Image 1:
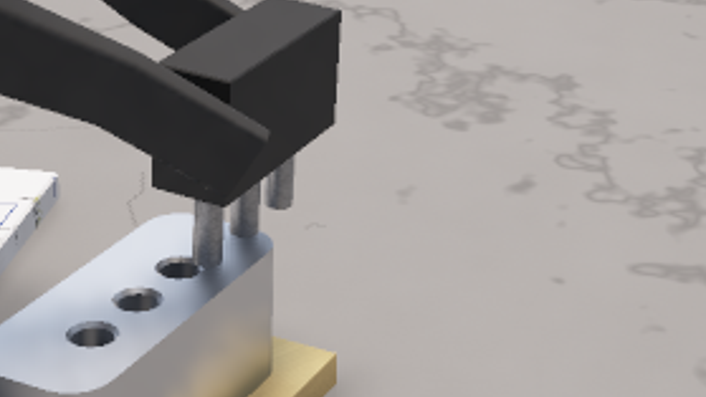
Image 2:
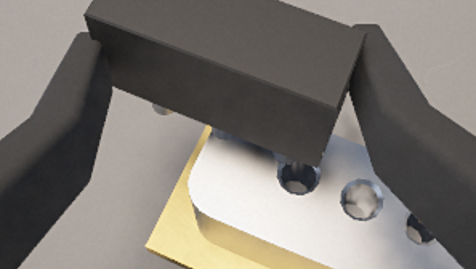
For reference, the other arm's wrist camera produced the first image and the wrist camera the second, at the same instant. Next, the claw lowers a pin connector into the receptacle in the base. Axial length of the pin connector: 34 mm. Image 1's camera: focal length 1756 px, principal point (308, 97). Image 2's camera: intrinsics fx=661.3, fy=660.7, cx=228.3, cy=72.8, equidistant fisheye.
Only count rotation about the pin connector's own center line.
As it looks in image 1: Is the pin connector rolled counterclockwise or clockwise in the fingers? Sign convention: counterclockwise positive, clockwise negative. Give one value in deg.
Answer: -25

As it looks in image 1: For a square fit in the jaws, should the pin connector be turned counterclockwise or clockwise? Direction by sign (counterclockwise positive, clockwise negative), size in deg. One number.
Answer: 25
